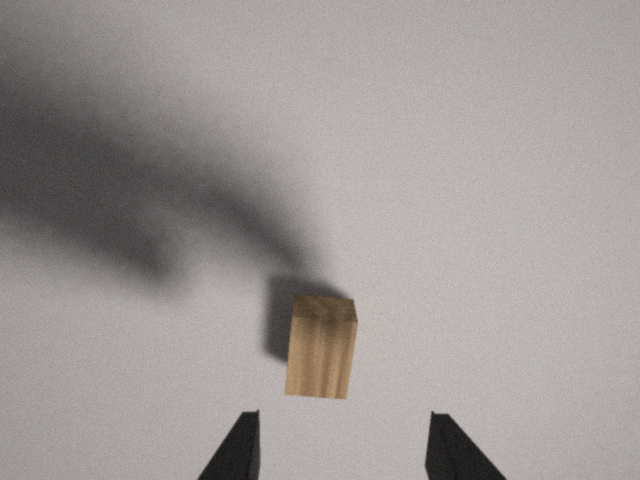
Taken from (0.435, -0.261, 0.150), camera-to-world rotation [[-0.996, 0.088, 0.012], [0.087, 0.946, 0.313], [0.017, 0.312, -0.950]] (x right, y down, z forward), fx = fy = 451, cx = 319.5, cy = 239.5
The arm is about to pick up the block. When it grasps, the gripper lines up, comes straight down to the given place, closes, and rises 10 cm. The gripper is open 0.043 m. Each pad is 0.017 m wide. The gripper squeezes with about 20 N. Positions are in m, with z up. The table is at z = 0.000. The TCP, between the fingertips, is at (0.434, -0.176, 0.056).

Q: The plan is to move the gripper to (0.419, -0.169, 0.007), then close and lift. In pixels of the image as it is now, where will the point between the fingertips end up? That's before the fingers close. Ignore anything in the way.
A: (379, 353)

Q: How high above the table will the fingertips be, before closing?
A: 0.007 m

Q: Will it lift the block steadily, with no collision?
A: No.

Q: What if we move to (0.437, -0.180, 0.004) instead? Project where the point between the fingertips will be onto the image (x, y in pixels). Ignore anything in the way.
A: (327, 325)

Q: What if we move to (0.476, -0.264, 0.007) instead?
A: (175, 94)
